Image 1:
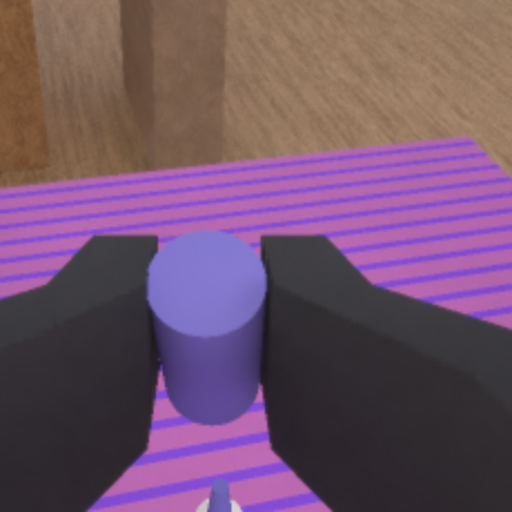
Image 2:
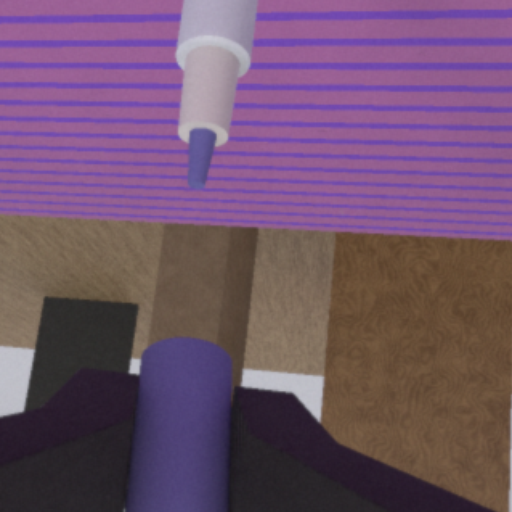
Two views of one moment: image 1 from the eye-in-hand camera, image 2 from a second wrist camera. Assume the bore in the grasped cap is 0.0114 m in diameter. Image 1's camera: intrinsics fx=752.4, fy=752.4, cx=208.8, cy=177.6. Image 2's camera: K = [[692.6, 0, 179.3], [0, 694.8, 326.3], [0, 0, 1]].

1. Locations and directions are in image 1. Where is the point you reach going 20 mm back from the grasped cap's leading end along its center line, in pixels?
(208, 320)
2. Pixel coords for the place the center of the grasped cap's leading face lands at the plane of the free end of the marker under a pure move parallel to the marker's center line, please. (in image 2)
(209, 178)
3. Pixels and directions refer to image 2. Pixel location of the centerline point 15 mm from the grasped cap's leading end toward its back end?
(180, 448)
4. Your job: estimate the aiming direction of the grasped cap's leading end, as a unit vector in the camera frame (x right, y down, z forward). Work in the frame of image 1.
[0.03, 0.60, 0.80]
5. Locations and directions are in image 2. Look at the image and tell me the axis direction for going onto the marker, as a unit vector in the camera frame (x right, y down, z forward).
[0.13, -0.97, 0.23]
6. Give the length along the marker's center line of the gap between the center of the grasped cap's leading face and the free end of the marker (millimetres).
32
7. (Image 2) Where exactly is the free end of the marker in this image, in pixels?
(196, 185)
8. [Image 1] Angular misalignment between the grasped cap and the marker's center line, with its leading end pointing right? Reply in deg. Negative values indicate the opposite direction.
+1.8
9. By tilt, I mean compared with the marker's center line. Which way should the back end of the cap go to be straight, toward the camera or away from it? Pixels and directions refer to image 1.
Away from the camera, by 20.0°.
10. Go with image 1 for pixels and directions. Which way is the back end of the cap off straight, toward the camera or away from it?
Toward the camera, by 20.0°.
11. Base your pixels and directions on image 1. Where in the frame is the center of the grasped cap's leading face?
(212, 379)
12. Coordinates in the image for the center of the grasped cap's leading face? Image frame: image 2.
(186, 360)
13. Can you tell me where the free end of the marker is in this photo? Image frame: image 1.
(220, 486)
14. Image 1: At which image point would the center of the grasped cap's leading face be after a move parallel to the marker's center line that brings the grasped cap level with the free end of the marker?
(209, 503)
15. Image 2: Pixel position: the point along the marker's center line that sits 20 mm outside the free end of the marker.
(181, 295)
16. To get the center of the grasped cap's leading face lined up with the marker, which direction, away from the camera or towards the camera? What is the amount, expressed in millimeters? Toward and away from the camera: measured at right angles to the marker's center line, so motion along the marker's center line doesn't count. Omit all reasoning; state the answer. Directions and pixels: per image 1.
3 mm away
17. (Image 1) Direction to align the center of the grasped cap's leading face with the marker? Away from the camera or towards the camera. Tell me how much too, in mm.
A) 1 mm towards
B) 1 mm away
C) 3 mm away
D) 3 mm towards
C
